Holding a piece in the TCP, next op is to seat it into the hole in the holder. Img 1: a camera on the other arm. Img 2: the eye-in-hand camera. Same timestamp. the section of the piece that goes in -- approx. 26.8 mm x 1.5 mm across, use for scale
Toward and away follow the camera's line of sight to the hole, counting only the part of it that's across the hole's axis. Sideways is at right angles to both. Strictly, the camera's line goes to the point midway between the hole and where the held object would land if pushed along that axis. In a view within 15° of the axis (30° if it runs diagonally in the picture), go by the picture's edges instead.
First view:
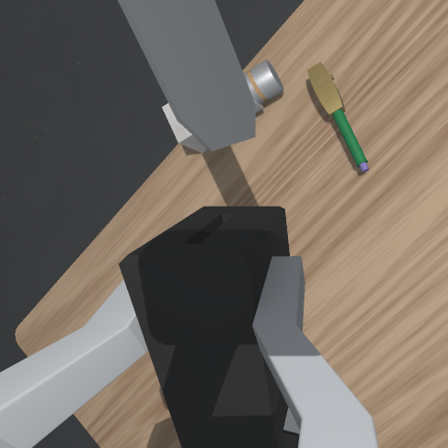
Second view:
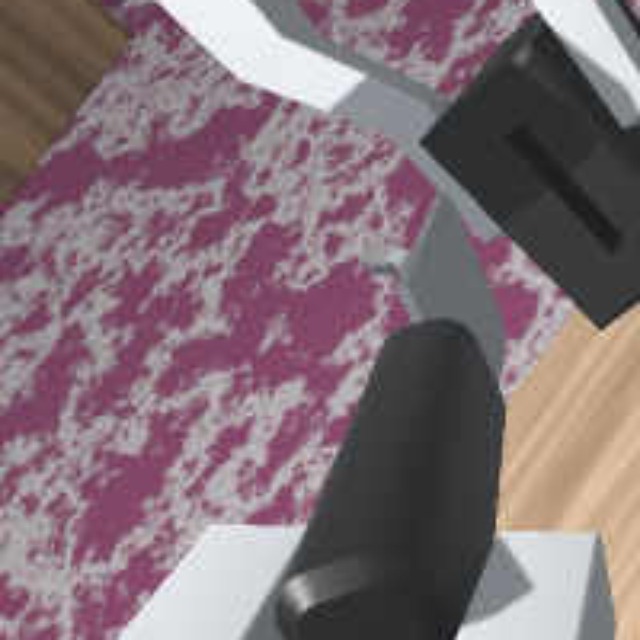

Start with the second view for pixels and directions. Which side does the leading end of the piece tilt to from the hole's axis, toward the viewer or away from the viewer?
Away
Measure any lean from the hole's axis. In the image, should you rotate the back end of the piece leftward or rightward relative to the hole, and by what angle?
Leftward, 4°
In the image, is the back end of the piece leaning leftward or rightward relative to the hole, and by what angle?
Rightward, 4°
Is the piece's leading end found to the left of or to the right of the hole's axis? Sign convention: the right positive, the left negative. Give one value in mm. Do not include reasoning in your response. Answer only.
-9.0
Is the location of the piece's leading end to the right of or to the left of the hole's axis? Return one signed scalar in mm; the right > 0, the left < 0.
-9.0
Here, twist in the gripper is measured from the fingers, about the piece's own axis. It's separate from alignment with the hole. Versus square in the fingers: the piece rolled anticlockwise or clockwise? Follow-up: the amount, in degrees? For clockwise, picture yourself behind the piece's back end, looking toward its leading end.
15° anticlockwise
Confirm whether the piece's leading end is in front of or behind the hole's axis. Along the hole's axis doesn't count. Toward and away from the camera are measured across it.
Behind
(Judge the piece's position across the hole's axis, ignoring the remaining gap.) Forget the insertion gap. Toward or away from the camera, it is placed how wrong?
Too far away from the camera
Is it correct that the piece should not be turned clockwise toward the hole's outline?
Yes
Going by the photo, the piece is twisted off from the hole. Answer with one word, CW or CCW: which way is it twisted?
CW
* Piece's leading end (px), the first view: (235, 143)
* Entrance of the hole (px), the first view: (211, 226)
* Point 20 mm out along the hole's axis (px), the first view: (198, 158)
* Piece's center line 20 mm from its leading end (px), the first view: (197, 57)
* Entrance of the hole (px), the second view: (568, 191)
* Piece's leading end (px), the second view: (474, 256)
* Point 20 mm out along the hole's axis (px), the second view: (548, 230)
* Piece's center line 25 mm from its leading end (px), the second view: (466, 289)
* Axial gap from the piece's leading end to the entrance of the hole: 24.4 mm
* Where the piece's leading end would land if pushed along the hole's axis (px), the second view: (504, 207)
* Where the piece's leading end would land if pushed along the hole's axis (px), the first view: (248, 232)
